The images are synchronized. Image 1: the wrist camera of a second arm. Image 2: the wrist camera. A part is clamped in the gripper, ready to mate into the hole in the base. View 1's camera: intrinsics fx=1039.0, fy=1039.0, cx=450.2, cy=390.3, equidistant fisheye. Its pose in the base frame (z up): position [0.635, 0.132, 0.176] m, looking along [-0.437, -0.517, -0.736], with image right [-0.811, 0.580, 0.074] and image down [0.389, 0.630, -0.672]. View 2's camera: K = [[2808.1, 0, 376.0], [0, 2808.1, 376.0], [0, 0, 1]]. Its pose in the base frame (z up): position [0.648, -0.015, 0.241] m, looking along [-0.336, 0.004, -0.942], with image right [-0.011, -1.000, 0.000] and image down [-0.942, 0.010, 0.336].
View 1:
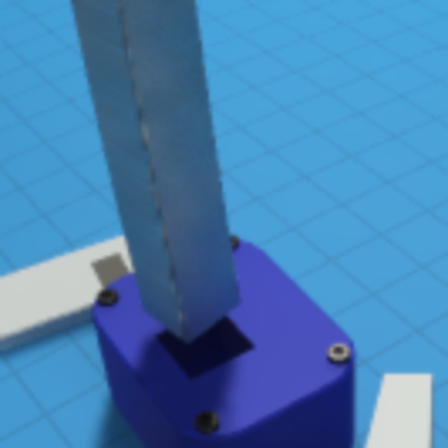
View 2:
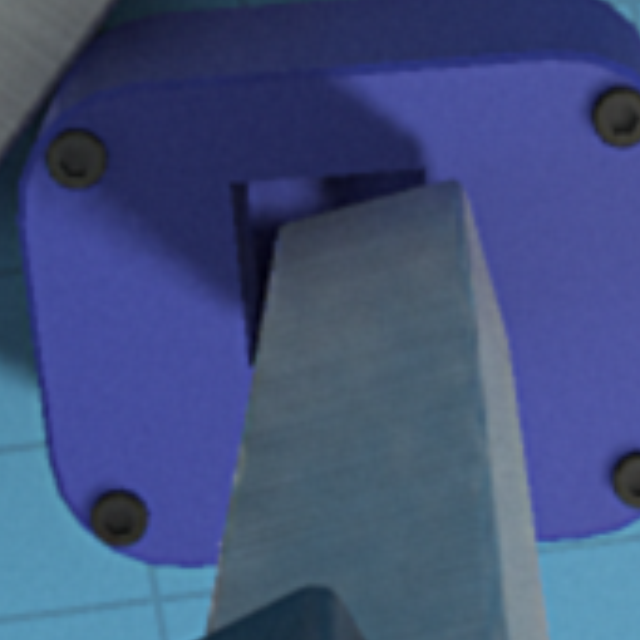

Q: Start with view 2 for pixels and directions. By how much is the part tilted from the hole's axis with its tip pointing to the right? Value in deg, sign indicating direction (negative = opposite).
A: +1
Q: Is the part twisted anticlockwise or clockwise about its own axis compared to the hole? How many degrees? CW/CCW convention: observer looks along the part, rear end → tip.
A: anticlockwise, 11°
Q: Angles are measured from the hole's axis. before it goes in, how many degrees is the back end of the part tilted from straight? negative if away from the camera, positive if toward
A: +4°
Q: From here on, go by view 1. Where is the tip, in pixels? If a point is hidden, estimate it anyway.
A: (191,305)
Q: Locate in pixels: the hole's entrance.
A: (204,341)
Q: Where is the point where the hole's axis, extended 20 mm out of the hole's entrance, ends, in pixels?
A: (195,267)
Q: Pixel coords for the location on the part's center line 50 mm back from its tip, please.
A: (150,100)
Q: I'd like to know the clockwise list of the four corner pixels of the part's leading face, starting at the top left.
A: (140,308), (195,269), (243,301), (187,343)
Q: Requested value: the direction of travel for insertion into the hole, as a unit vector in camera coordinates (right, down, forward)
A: [-0.07, 0.67, 0.74]
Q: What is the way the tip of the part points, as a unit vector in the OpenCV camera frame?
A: [-0.03, 0.64, 0.77]
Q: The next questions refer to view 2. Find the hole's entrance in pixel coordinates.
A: (335,268)
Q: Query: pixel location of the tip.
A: (394,292)
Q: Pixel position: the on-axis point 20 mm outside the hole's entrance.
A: (331,350)
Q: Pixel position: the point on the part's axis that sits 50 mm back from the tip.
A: (392,494)
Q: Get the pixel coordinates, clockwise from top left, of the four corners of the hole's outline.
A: (230,183), (424,168), (438,352), (248,366)
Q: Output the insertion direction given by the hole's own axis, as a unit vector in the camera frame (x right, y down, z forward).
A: [0.00, -0.34, 0.94]
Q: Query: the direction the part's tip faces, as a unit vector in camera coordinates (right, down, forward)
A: [0.01, -0.28, 0.96]
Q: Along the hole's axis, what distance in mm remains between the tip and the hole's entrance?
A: 6.4 mm
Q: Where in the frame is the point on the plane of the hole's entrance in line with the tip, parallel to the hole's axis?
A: (393,267)
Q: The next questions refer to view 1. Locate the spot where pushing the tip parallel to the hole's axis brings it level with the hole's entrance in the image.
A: (194,327)
